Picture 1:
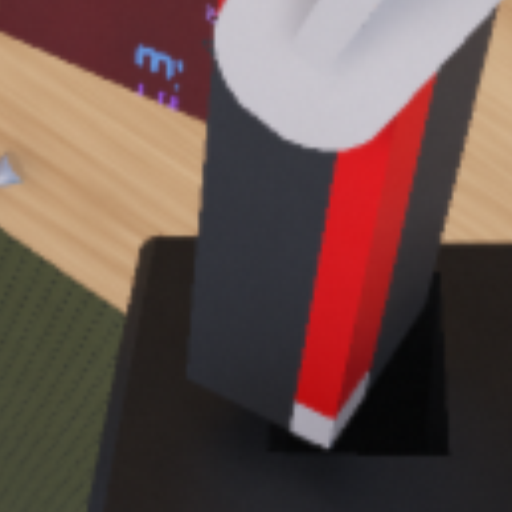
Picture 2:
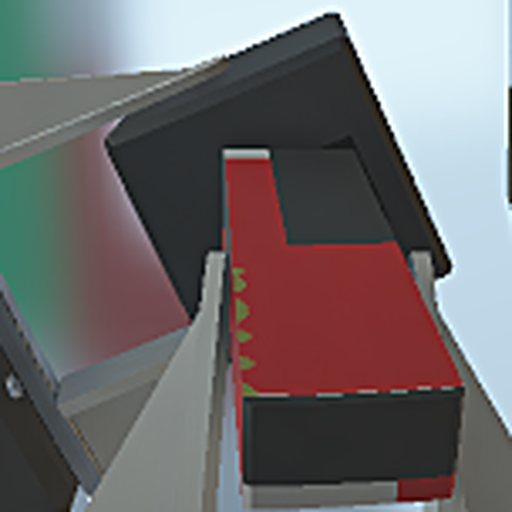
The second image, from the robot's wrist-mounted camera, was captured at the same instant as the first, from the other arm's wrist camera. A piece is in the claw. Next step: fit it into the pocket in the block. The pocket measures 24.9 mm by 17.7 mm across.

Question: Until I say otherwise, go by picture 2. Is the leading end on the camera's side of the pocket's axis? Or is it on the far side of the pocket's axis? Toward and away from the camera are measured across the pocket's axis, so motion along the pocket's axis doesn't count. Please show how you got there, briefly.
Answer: Picture 2: leading end at (288, 189), pocket at (307, 205)
Picture 1: leading end at (310, 345), pocket at (359, 357)
Let g be the gap along the axis, d the offset away from picture 2's camera, and s the offset to the right in picture 2
s ≈ -3.4 mm
In picture 2 it looks -2.9 mm out along the axis: 0.28 g + 0.96 d + 0.03 s = -2.9
In picture 1 it looks 1.0 mm out along the axis: 0.64 g - 0.31 d + 0.7 s = 1.0
Solving: g = 3.4 mm, d = -3.9 mm
Answer: Camera's side
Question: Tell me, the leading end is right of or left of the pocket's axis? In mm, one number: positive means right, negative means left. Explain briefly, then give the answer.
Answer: Leading end at (288, 189), pocket at (307, 205)
Gap along the axis ≈ 3.4 mm
Pushed straight in, it lands at (288, 184)
Its miss has a component of 19.2 px left
Scale that way ≈ 5.56 px/mm
Offset = 19.2 / 5.56 = 3.5 mm
Answer: -3.5
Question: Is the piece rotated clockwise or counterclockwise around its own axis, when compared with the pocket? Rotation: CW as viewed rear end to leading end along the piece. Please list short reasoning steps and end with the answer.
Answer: Across its leading end, its midline runs from (227, 189) to (347, 188)
Matched to the pocket, that would run from (233, 212) to (342, 165)
So it's rolled about 25° clockwise
Answer: Clockwise
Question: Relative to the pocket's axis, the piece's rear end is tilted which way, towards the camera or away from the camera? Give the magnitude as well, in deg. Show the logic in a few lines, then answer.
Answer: If it were straight, the piece would be seen about 16° from end-on
It's seen about 22° from end-on
Its rear end leans 22 - 16 = 6° away from the camera, so its leading end points towards the camera
Answer: Away, 6 degrees
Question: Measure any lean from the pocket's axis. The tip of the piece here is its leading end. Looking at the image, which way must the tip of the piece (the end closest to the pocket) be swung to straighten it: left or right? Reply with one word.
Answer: right
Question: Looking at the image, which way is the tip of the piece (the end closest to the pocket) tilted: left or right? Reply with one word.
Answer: left
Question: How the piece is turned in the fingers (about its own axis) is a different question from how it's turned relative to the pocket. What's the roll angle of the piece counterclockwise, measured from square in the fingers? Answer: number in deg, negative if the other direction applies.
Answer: -2
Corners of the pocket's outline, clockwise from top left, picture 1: (281, 269), (440, 272), (449, 455), (266, 452)
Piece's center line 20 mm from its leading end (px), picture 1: (336, 194)
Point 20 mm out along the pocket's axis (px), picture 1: (363, 216)
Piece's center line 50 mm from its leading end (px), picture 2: (320, 324)
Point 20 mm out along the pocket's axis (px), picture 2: (308, 239)
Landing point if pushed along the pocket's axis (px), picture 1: (310, 367)
